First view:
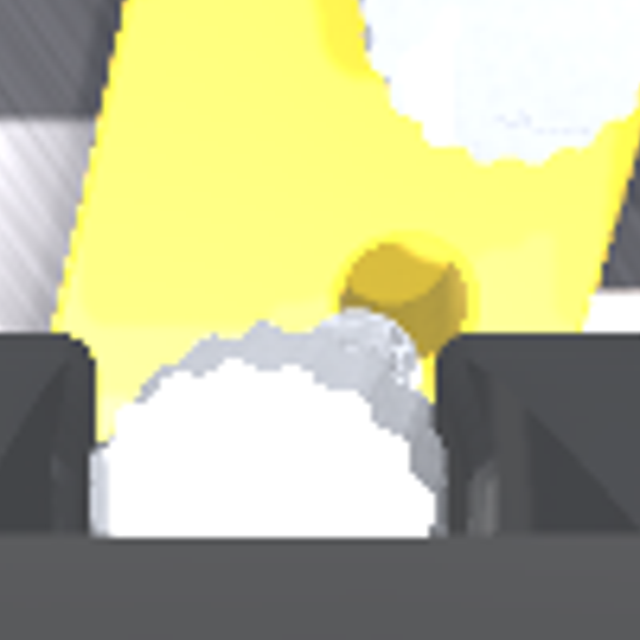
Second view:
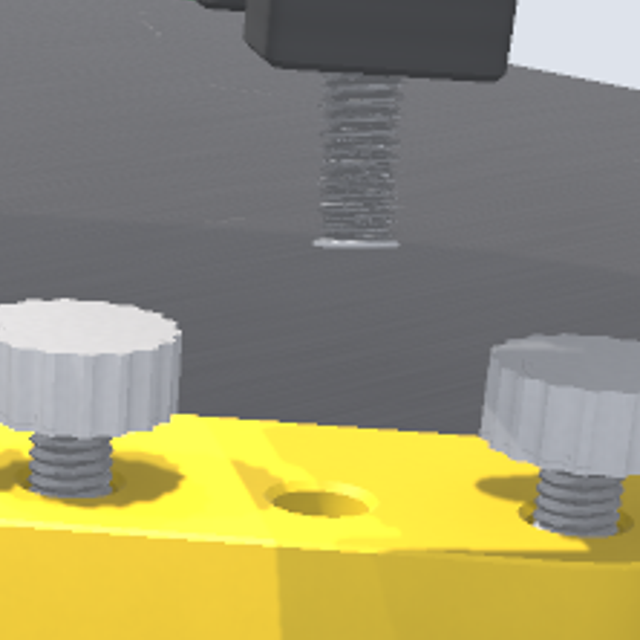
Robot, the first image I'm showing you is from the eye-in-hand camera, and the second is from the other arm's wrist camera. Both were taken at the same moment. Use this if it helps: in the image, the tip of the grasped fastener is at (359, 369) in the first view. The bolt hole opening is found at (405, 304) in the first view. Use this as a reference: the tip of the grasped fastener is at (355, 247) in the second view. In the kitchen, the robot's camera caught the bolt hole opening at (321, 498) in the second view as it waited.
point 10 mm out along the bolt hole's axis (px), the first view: (417, 361)
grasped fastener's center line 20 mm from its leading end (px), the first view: (271, 515)
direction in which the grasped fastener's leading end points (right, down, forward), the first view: [0.23, -0.36, 0.90]
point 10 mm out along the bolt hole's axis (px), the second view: (334, 356)
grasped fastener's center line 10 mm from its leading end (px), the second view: (362, 91)
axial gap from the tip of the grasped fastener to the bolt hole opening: 16.6 mm
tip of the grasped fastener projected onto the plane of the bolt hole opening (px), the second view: (333, 483)
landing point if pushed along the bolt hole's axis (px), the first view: (344, 274)

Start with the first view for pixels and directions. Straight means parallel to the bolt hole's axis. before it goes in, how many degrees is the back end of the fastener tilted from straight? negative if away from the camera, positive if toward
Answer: +3°

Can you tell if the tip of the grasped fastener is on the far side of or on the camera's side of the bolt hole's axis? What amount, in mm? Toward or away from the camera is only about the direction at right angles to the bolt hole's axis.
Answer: camera's side, 2.2 mm

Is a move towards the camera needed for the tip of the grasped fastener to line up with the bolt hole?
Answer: no

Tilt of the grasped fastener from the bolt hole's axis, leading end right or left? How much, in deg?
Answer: right, 12 degrees

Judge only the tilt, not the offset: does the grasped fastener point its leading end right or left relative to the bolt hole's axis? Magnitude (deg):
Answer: right, 12 degrees

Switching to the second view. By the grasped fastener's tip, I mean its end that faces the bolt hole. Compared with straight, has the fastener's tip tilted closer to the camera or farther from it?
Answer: Closer to the camera.

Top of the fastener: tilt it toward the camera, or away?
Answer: Toward
